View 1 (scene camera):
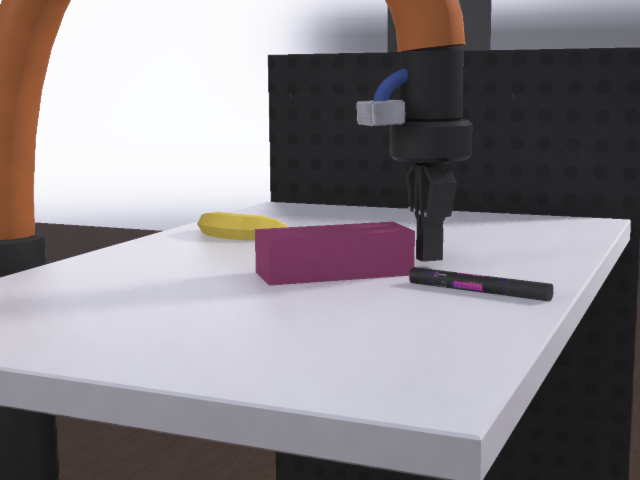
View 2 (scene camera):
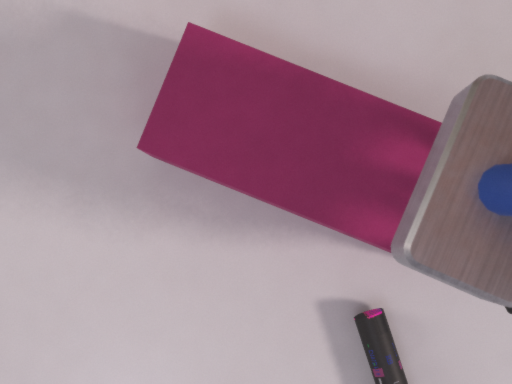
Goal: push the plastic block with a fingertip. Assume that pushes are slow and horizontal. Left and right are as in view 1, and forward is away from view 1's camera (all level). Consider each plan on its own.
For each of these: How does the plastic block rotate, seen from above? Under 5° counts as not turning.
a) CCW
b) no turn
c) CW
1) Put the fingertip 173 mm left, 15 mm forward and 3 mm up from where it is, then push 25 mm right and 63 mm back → a
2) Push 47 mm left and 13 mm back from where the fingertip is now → b
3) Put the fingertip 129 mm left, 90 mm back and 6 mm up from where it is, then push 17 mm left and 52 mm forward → c
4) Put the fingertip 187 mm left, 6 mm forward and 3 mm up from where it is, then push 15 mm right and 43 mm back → a
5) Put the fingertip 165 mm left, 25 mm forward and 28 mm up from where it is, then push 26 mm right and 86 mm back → a
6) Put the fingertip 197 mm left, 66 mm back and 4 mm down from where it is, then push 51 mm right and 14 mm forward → b
